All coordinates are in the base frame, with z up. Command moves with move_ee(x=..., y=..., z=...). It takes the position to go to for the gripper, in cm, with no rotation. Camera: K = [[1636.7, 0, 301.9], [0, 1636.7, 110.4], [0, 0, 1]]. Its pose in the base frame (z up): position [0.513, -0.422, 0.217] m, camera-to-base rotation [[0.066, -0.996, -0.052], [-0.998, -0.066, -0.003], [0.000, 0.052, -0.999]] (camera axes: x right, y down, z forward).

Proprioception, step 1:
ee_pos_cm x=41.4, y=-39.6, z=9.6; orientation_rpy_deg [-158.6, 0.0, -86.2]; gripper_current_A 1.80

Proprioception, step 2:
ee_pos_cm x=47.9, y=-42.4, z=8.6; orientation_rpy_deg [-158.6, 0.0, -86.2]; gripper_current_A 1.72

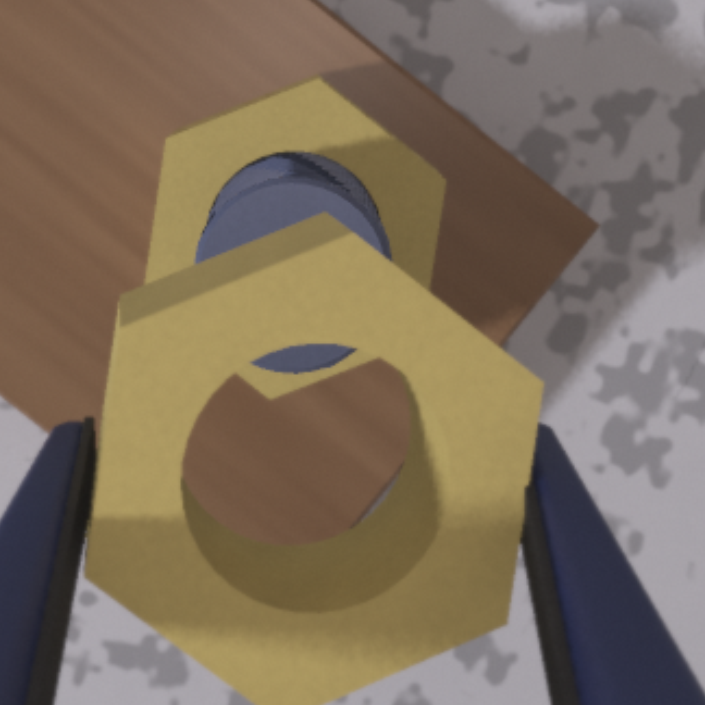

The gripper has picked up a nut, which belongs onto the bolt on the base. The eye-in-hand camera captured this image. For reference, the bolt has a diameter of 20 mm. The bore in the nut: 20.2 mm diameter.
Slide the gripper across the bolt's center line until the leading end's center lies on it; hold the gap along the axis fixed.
move_ee(x=48.9, y=-42.3, z=8.6)
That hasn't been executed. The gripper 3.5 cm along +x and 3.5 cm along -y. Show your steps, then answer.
Now at x=47.9, y=-42.4, z=8.6
Move by x=3.5, y=-3.5, z=0.0
x: 47.9 + 3.5 = 51.4
y: -42.4 - 3.5 = -45.9
z: 8.6 + 0.0 = 8.6
=> move_ee(x=51.4, y=-45.9, z=8.6)
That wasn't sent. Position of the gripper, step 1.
x=41.4, y=-39.6, z=9.6
